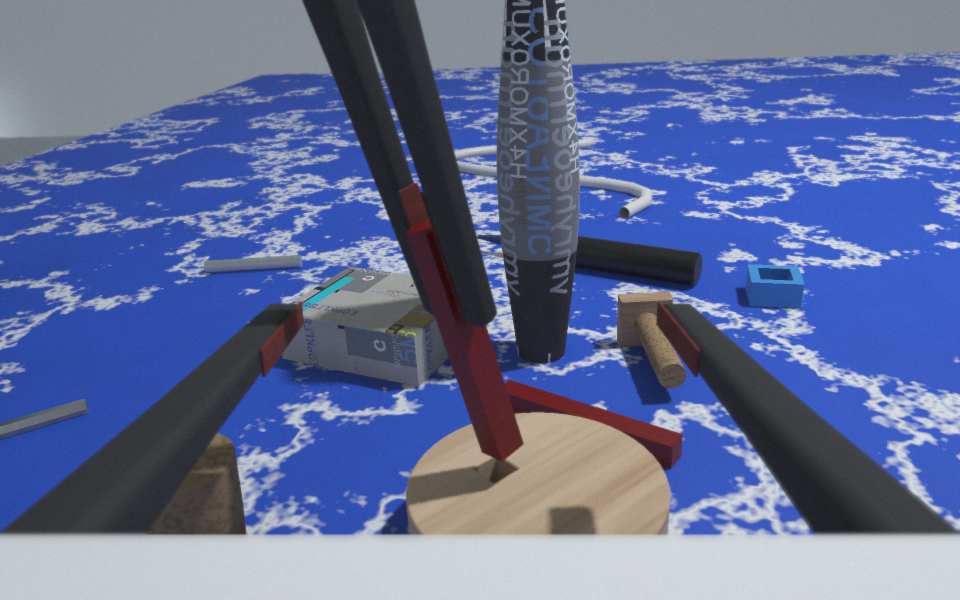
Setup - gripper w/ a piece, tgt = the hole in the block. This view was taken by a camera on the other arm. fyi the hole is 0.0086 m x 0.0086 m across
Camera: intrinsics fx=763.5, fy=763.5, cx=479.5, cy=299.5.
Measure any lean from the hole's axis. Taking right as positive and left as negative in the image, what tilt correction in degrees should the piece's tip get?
-13°
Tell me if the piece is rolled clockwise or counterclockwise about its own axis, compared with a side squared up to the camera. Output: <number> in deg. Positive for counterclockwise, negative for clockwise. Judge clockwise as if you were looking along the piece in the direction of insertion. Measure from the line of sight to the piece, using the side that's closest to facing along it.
33
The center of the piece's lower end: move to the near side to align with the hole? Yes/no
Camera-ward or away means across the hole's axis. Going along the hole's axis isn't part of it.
No
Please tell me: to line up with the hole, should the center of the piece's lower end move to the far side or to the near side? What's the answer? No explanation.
Far side
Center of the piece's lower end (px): (503, 449)
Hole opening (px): (495, 468)
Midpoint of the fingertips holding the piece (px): (461, 316)
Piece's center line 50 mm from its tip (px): (445, 276)
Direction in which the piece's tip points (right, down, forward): [0.28, 0.88, 0.39]
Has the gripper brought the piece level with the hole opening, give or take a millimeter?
No
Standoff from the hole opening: 7.2 mm
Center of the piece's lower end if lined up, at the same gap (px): (494, 445)
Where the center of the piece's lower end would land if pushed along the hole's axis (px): (504, 472)
